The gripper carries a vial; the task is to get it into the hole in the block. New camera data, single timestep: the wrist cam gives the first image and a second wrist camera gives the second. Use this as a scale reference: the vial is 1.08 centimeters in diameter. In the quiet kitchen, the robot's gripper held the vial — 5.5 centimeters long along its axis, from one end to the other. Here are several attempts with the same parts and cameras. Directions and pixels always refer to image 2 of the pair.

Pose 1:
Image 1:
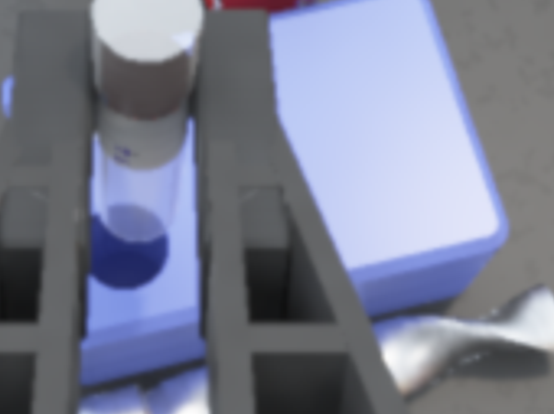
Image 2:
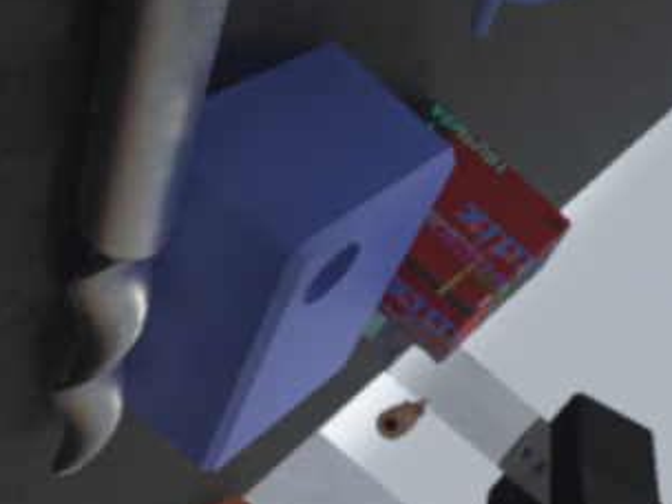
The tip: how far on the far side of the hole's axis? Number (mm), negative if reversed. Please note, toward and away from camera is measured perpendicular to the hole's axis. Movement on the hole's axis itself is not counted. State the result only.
2
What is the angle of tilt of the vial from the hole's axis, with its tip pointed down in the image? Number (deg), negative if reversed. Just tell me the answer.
1
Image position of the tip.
(384, 327)
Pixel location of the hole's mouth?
(331, 274)
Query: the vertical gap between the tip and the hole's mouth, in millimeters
11 mm

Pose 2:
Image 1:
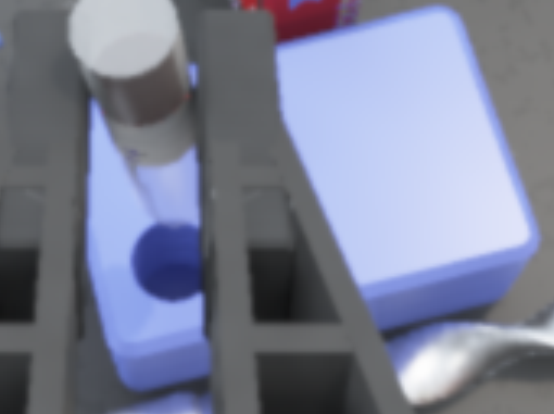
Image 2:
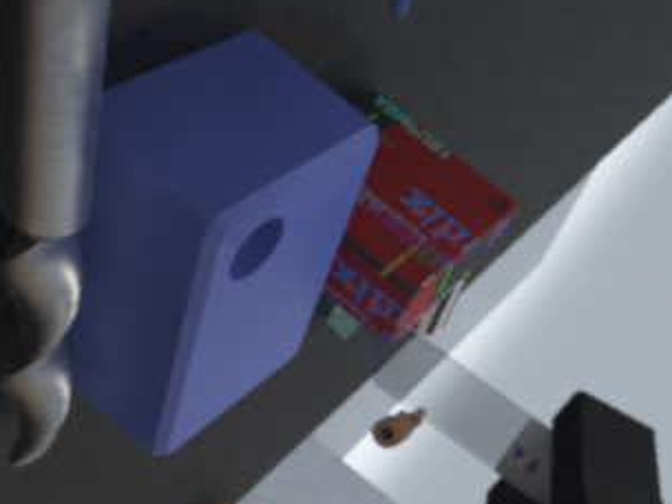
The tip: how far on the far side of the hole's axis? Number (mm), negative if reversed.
3
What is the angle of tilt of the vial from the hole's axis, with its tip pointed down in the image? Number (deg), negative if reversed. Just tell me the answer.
3
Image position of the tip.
(376, 344)
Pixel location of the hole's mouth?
(257, 249)
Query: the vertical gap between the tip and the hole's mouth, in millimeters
24 mm

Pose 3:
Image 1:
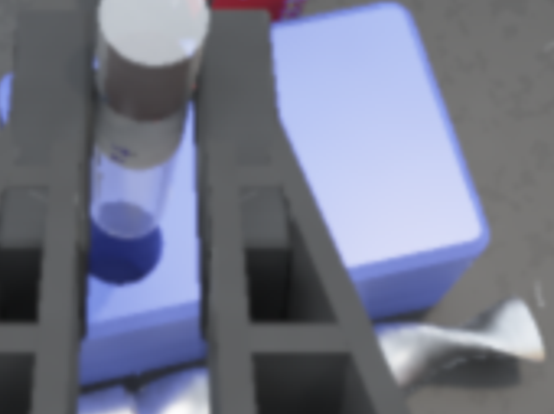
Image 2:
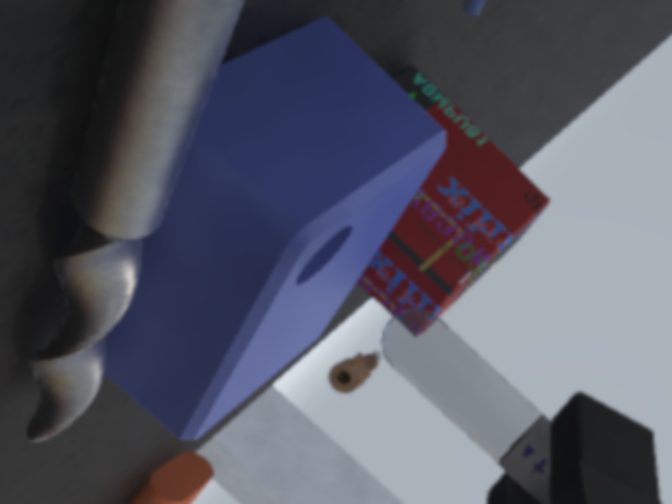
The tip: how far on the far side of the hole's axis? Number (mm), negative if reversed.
0
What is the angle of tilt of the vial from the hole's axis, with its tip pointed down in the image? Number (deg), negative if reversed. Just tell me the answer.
0
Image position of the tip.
(390, 319)
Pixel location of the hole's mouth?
(324, 255)
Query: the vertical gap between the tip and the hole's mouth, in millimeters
14 mm

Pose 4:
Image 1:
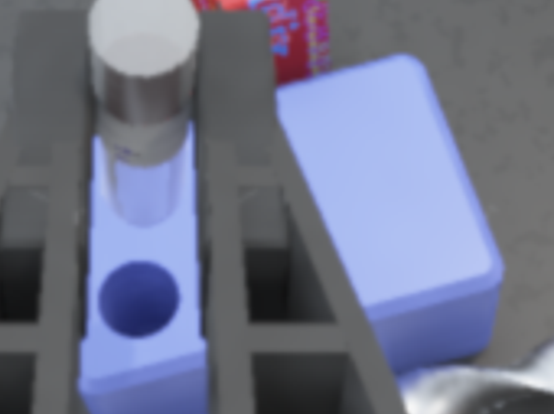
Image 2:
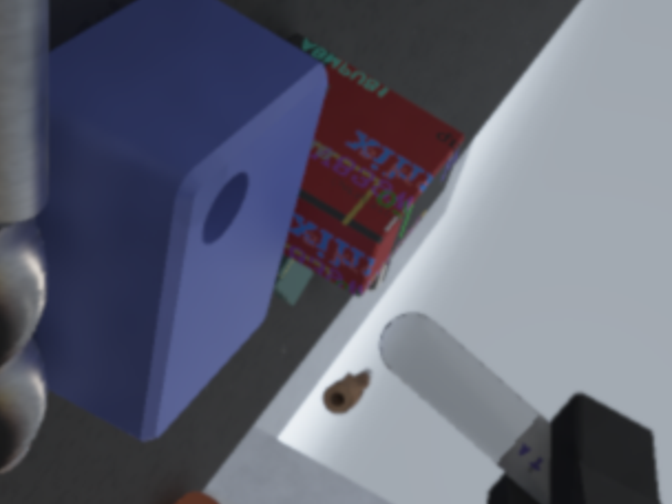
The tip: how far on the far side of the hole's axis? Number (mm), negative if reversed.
4
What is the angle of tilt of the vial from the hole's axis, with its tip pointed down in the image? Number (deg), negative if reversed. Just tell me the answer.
-11
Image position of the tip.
(388, 324)
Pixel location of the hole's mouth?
(225, 208)
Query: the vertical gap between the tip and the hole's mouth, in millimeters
29 mm

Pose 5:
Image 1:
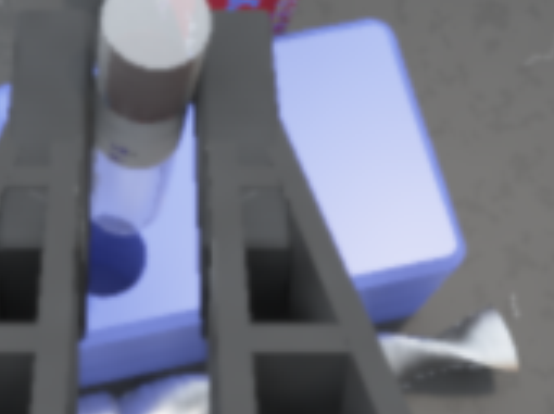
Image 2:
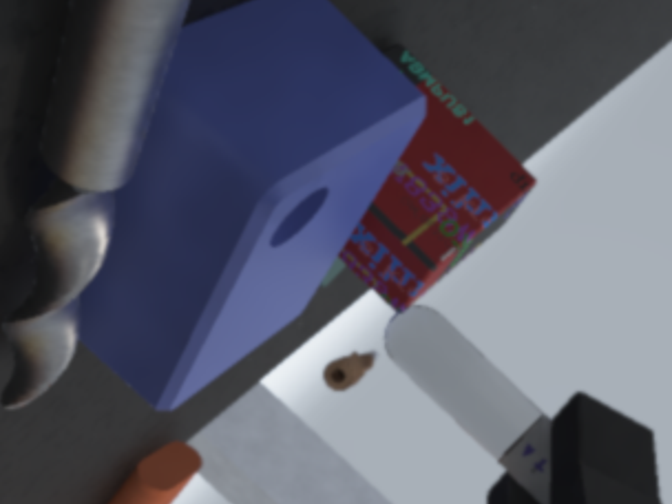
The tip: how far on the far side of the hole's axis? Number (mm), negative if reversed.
1
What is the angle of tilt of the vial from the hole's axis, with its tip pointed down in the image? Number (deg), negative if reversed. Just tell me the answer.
0
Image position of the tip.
(394, 316)
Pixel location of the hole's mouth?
(299, 217)
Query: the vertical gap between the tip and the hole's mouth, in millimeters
21 mm
